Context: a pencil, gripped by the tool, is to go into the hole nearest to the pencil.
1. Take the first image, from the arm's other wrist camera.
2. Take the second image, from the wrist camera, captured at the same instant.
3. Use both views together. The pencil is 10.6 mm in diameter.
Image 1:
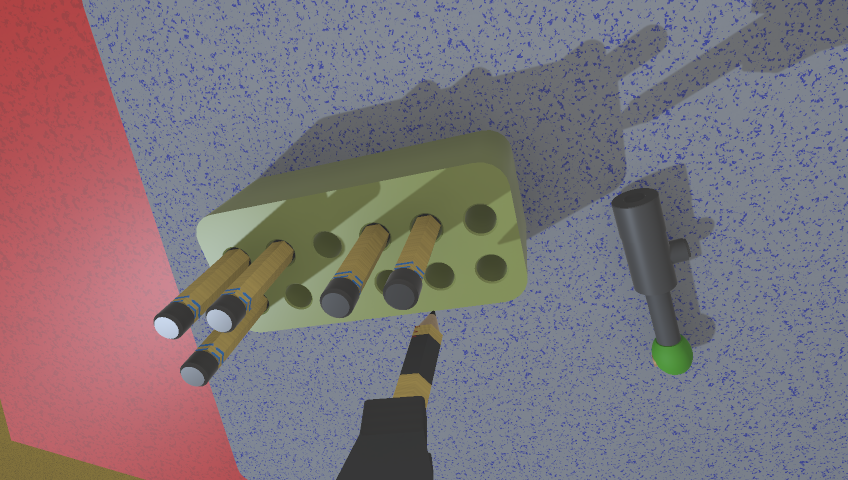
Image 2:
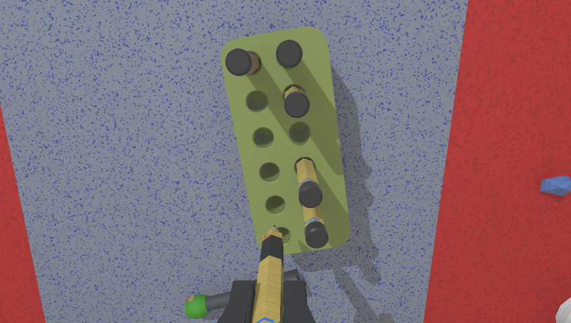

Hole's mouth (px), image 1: [439, 276]
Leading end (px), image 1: [433, 311]
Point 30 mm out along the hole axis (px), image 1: [426, 320]
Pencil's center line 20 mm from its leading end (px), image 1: [423, 348]
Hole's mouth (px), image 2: [275, 205]
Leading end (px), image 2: [274, 226]
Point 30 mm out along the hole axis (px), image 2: [274, 228]
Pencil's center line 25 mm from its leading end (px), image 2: [272, 251]
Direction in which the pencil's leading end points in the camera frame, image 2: [0.00, -0.27, 0.96]
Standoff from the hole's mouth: 24.5 mm
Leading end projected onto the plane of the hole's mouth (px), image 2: [275, 207]
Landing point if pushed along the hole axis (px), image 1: [443, 276]

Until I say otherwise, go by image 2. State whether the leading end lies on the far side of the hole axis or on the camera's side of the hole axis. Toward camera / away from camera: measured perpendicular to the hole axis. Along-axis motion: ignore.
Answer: Far side

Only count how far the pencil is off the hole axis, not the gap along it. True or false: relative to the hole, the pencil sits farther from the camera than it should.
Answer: True

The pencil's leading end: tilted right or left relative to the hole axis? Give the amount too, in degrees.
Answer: 0°
